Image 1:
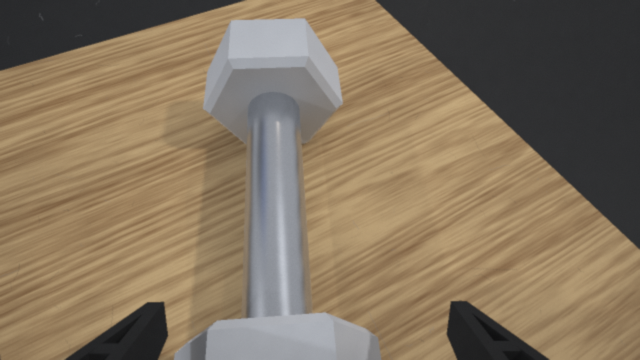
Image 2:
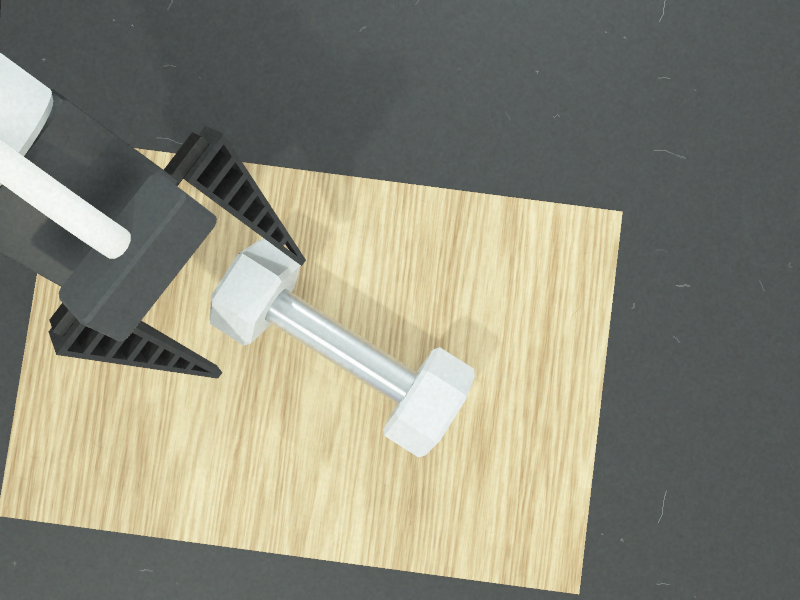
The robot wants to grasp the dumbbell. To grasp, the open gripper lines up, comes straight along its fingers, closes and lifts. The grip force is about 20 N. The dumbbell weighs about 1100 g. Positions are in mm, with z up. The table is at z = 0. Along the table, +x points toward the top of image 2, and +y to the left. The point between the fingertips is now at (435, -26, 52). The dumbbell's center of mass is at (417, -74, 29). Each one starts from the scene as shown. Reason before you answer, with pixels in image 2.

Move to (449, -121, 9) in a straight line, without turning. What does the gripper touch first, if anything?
Path of the gripper's tip: (259, 315) to (414, 297)
Height above the table: 52 mm to 9 mm
After 43 mm, a finger hits the dumbbell at (246, 330).
Answer: The dumbbell

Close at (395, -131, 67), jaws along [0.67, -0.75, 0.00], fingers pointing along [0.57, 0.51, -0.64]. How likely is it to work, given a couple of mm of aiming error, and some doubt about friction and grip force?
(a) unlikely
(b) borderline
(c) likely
Open fingertips: (383, 430) and (484, 339)
Their height above the table: 67 mm
Way in: clear.
Between the pads: nothing. They close 8 mm to the side of it.
Answer: a
